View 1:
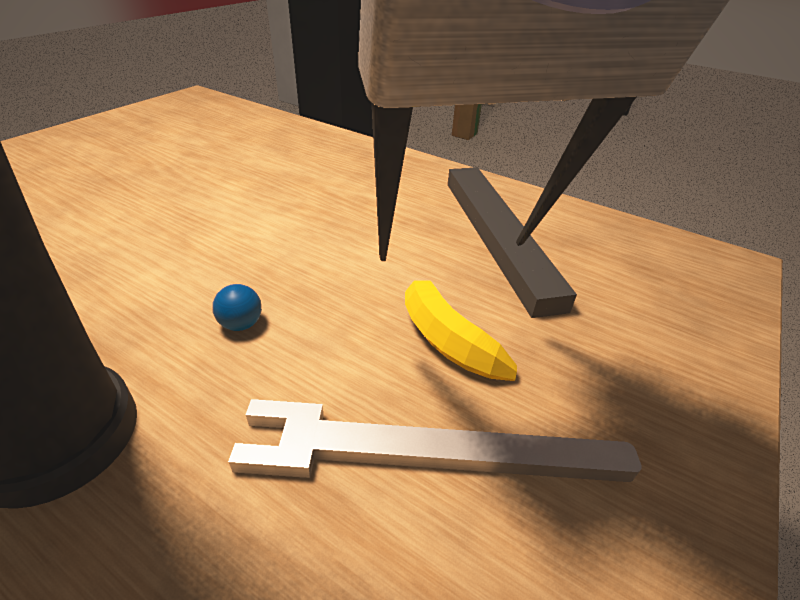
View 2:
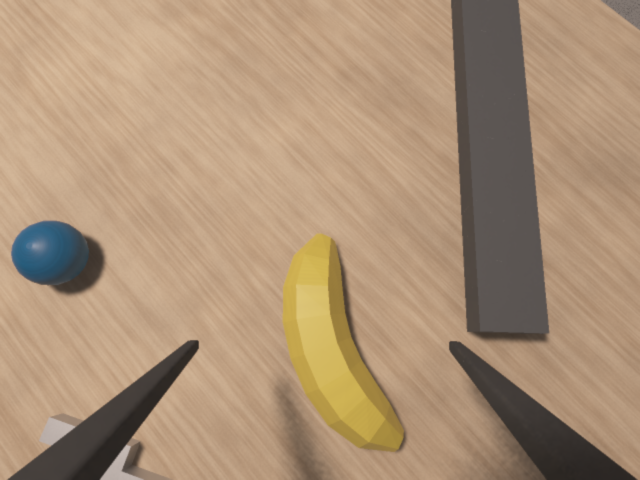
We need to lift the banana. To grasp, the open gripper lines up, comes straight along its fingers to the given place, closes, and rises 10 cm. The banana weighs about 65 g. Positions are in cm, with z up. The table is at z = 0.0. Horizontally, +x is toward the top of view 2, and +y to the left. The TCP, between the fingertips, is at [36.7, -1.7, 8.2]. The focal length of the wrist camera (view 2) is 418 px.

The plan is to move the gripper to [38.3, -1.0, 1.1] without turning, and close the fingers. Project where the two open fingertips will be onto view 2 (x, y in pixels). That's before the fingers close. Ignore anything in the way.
[226, 311] and [395, 312]

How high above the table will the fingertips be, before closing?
1.1 cm

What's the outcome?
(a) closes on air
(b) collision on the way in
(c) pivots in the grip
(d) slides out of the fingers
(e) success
e
